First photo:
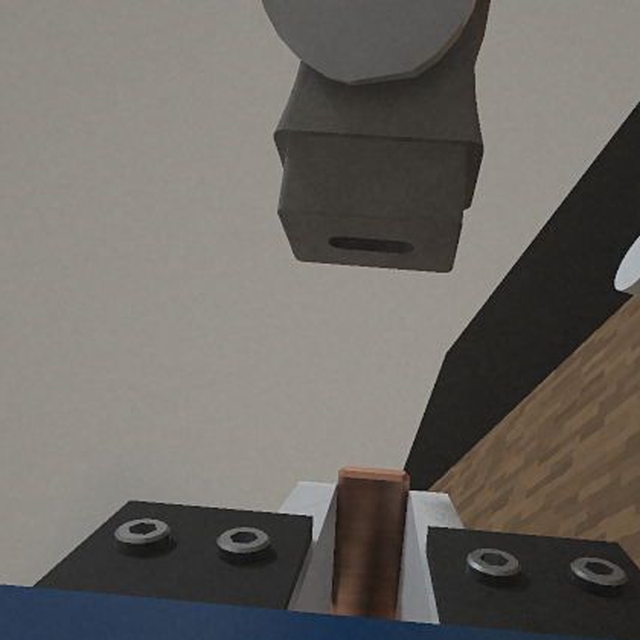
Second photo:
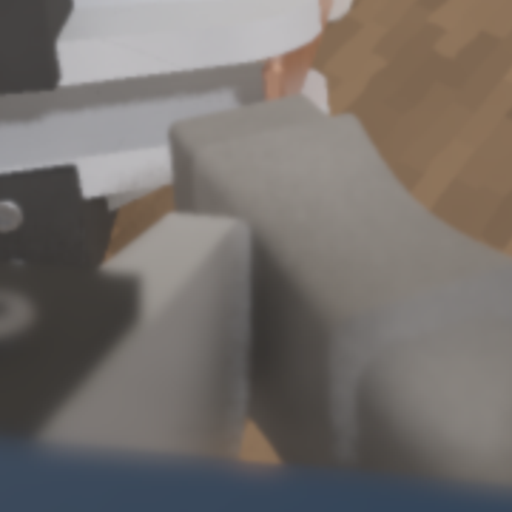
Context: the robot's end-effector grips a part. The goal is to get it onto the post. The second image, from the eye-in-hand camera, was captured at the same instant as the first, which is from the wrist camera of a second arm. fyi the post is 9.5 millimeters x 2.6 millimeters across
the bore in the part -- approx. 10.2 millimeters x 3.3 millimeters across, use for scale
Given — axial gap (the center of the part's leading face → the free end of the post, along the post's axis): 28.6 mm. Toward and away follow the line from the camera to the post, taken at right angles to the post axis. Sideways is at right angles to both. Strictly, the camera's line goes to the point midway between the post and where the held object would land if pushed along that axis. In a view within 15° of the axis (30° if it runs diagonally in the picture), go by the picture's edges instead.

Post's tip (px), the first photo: [374, 470]
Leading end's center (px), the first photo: [370, 245]
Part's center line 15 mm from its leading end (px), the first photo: [383, 134]
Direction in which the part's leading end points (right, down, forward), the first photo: [-0.11, 0.97, -0.21]
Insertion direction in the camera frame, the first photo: [-0.06, 0.94, 0.34]
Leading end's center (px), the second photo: [244, 204]
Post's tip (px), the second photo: [274, 101]
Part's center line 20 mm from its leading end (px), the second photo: [336, 317]
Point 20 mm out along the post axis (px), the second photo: [240, 184]
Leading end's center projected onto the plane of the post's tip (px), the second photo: [293, 81]
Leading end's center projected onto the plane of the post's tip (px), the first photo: [356, 459]

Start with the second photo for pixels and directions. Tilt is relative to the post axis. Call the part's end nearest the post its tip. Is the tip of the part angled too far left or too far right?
Too far left

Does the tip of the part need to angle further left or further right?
Further right

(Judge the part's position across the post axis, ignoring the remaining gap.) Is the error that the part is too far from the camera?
No

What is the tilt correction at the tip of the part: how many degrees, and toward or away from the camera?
13.6° toward the camera

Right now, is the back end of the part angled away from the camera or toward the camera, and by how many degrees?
Toward the camera, 13.6 degrees

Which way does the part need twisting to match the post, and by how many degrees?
Counterclockwise, 2.9°

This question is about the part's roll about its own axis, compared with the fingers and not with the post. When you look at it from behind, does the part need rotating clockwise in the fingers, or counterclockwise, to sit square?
clockwise

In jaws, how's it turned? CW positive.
-3.8°

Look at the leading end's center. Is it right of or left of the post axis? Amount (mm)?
1.2 mm right

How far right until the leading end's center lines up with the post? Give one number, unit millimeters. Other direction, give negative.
-1.2

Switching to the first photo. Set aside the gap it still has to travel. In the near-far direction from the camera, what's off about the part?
It's too far from the camera.

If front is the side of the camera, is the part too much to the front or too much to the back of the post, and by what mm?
Too much to the back, 2.5 mm.
